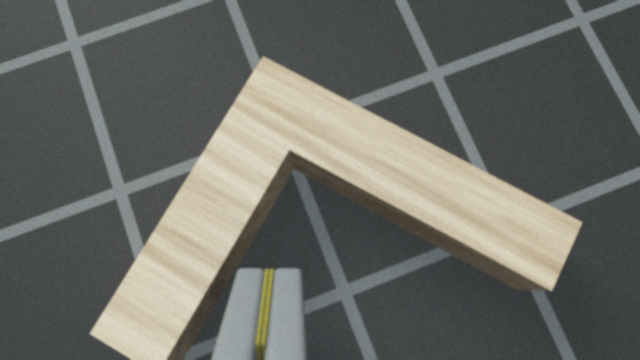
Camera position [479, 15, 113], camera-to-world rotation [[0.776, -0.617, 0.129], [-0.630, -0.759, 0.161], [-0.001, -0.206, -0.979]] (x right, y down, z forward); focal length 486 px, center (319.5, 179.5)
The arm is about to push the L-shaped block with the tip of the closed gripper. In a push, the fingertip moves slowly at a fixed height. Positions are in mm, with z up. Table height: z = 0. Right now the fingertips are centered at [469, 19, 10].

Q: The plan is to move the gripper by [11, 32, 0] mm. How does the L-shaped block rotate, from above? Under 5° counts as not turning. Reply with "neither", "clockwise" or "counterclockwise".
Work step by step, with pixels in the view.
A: The push goes from [271, 299] to [219, 150].
In the view, it goes mostly up.
The center of mass is at [318, 202].
The push's line passes left of the center of mass.
Pushing up, left of the center of mass, turns it clockwise.
Answer: clockwise

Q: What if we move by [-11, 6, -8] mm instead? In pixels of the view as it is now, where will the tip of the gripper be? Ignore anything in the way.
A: [220, 307]

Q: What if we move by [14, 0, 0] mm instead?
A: [326, 254]
